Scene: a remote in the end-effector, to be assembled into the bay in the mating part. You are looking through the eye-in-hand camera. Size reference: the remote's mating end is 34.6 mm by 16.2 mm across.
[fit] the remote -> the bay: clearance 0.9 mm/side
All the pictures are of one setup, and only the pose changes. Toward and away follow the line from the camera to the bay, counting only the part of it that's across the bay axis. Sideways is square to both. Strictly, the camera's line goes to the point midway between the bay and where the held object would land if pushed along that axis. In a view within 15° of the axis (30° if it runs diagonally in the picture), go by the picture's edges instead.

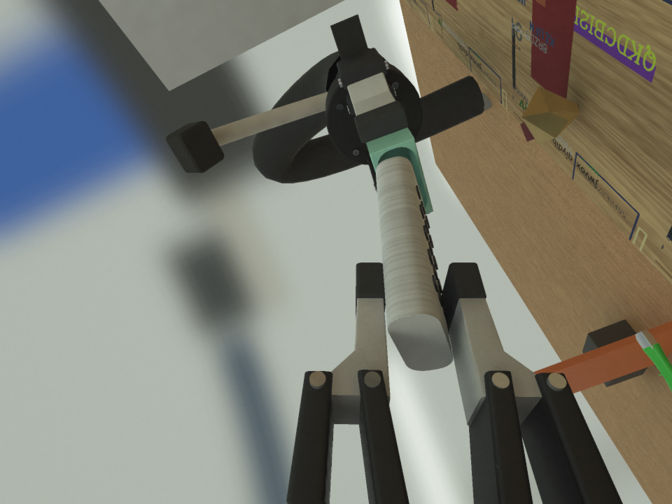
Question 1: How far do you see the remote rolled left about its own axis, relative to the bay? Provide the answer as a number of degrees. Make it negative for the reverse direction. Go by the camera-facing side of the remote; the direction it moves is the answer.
1

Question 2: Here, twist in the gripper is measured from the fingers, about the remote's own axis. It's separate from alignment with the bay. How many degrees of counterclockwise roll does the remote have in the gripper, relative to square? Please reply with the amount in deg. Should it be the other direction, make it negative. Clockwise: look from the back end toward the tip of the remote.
20
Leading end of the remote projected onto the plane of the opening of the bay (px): (398, 183)
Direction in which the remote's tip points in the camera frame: [0.02, -0.72, 0.69]

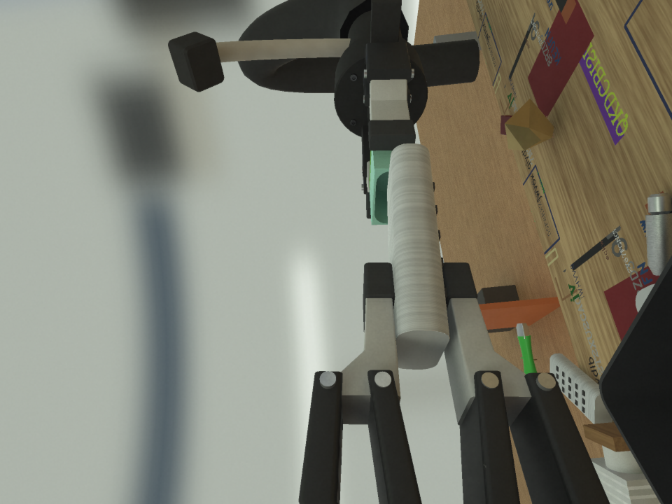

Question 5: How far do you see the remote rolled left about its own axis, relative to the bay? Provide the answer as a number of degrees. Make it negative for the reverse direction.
0

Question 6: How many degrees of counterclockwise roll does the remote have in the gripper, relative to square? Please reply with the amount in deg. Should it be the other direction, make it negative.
0
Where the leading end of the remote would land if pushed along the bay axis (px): (402, 145)
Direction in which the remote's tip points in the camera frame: [0.05, -0.82, 0.56]
